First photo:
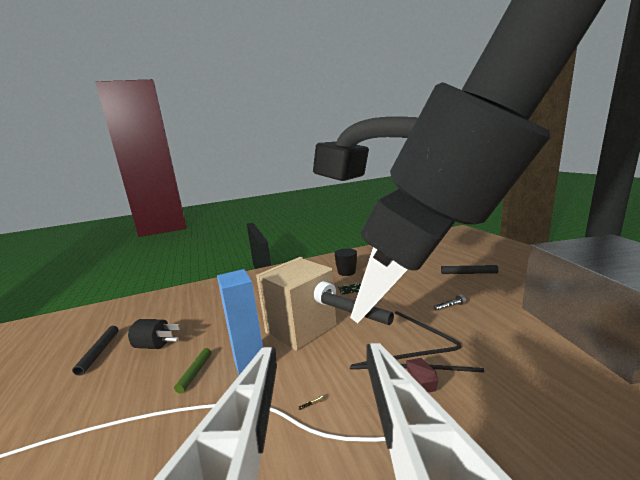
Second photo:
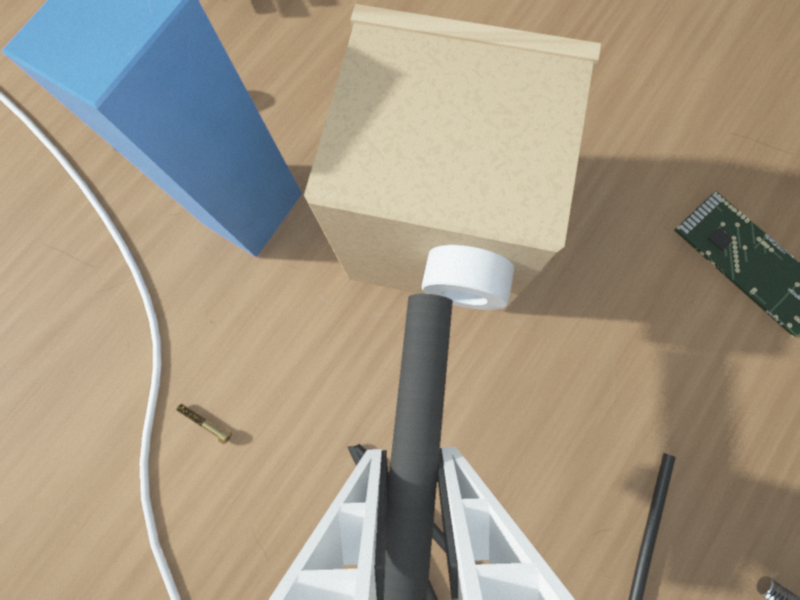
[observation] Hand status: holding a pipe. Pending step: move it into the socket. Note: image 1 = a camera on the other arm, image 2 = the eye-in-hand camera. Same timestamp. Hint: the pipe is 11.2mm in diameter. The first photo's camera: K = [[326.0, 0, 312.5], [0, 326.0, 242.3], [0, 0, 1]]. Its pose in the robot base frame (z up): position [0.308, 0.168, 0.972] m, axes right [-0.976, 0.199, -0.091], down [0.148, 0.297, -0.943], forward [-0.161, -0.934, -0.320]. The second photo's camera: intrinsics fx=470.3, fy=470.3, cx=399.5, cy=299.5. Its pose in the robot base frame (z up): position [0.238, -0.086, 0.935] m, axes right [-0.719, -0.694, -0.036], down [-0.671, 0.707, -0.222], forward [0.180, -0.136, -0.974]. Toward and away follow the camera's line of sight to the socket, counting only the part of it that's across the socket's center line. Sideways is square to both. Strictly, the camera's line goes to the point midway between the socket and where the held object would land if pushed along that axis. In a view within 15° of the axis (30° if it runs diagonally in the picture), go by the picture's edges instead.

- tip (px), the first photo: [324, 297]
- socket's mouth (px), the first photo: [328, 294]
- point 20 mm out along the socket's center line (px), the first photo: [343, 300]
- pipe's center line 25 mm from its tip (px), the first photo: [345, 304]
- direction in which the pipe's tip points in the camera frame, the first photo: [-0.75, -0.14, 0.64]
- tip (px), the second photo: [430, 299]
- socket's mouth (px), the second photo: [463, 297]
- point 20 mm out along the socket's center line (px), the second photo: [448, 375]
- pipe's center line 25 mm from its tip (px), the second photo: [420, 400]
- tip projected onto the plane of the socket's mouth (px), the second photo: [432, 289]
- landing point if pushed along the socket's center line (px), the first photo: [322, 296]

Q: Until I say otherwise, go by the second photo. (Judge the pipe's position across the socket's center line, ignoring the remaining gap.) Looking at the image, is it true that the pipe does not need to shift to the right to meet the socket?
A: No

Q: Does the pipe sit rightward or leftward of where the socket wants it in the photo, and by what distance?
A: Leftward, 8.1 mm

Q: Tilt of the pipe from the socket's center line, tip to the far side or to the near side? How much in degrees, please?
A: 0°

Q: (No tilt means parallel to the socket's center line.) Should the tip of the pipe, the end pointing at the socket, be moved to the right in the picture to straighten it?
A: Yes

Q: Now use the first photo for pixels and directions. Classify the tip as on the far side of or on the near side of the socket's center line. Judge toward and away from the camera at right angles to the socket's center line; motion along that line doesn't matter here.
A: near side

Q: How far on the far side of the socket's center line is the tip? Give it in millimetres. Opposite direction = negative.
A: -7.2

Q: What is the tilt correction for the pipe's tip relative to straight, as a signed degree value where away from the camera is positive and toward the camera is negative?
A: +5°

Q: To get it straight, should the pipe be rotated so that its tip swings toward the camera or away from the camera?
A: Away from the camera
